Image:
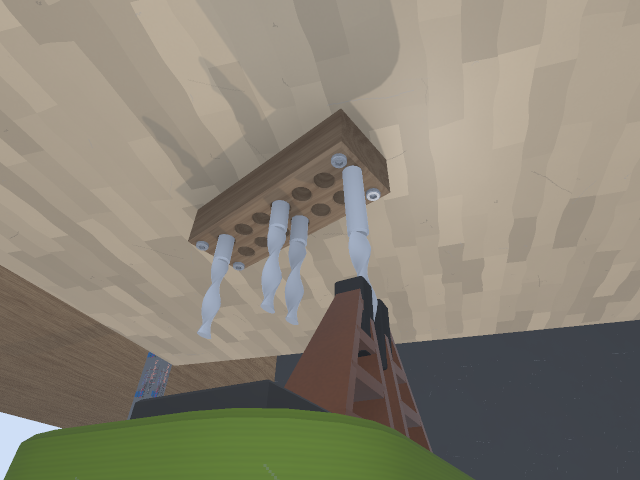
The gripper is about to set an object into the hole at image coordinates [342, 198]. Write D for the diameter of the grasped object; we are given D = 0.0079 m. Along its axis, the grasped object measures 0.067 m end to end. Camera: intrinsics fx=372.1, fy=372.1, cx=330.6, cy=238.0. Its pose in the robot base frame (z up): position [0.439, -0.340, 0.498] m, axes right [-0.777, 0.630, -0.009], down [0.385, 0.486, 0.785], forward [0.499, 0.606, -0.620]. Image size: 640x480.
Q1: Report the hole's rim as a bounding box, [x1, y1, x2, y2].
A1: [333, 191, 352, 205]
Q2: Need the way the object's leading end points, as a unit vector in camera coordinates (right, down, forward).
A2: [-0.05, -0.86, 0.51]
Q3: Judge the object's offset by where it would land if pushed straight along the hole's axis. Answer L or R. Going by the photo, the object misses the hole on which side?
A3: R
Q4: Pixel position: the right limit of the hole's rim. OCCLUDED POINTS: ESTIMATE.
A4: [352, 198]
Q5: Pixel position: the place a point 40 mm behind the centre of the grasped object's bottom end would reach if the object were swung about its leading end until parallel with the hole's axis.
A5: [354, 251]
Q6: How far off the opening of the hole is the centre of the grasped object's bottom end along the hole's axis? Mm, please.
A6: 1 mm
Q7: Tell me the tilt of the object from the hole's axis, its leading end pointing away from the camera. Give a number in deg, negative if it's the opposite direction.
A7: -8
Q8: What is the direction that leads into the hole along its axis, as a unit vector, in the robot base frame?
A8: [0.00, 0.00, -1.00]
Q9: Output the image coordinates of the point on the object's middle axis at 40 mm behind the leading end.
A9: [360, 259]
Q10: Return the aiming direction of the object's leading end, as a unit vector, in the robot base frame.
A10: [-0.04, -0.14, -0.99]
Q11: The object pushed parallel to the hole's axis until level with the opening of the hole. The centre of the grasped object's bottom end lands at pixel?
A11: [351, 169]
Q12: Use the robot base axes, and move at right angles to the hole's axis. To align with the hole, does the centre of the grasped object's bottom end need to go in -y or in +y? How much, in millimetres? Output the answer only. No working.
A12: +y, 11 mm
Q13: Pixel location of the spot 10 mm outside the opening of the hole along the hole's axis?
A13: [343, 215]
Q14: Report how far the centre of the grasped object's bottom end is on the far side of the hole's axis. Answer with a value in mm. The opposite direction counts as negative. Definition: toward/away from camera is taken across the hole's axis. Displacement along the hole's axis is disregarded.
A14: -16
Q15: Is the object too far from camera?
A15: No
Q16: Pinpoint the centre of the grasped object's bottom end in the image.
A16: [351, 170]
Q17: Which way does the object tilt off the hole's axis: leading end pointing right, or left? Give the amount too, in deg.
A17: Left, 3 deg
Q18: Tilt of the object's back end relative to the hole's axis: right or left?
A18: Right
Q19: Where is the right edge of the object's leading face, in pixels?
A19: [359, 170]
